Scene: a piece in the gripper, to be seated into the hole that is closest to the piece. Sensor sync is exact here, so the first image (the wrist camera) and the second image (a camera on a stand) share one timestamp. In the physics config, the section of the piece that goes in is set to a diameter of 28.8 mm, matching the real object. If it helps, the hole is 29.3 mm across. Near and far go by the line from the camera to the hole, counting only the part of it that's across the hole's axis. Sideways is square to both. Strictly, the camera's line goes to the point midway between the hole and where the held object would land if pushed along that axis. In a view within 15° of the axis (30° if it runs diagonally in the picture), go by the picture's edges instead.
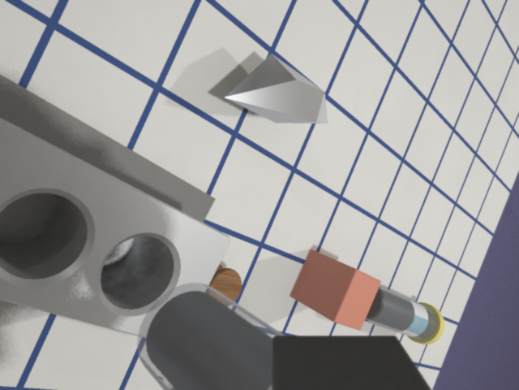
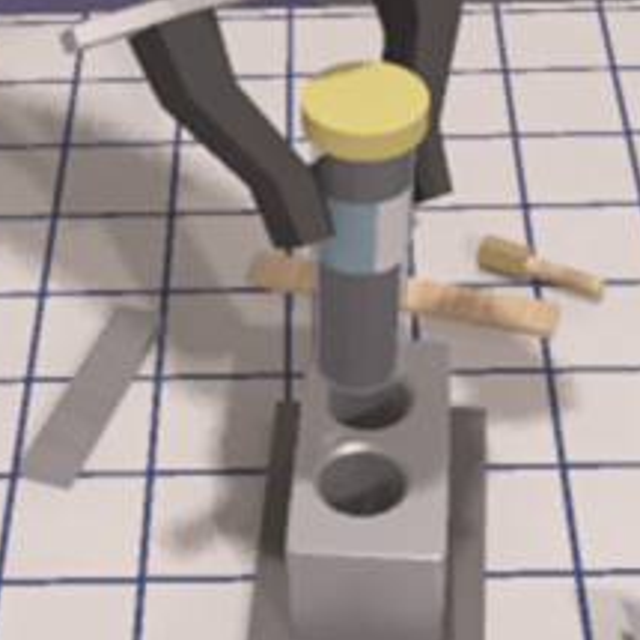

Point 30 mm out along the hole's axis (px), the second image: [362, 414]
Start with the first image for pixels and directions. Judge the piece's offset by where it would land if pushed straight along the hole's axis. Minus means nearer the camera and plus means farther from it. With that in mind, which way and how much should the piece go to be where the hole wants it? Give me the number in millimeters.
+5.2 mm
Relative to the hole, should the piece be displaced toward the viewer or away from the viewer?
Away from the viewer
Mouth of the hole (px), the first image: [141, 274]
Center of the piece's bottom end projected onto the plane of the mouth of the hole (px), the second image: [357, 465]
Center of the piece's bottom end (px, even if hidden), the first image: [183, 328]
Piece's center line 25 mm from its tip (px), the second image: [358, 304]
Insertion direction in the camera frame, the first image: [-0.61, -0.21, 0.77]
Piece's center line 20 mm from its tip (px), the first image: [219, 361]
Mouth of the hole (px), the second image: [362, 479]
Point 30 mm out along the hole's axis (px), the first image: [178, 306]
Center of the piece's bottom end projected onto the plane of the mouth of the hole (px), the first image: [125, 274]
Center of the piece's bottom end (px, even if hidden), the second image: [356, 366]
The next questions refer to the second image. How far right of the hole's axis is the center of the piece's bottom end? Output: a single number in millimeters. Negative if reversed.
-1.7
